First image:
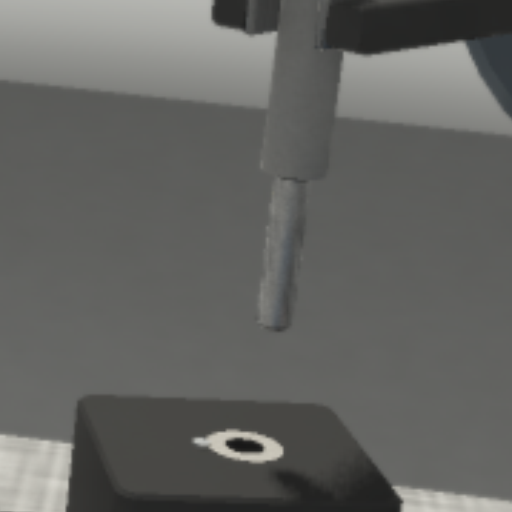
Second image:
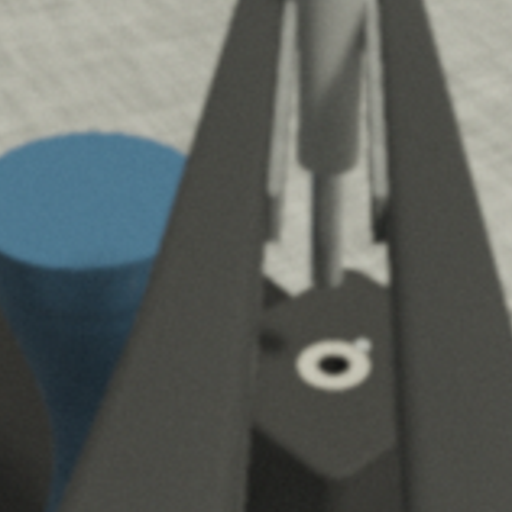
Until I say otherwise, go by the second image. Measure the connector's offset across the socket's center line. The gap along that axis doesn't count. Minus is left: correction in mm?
1.3 mm

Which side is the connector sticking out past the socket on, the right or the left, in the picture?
left
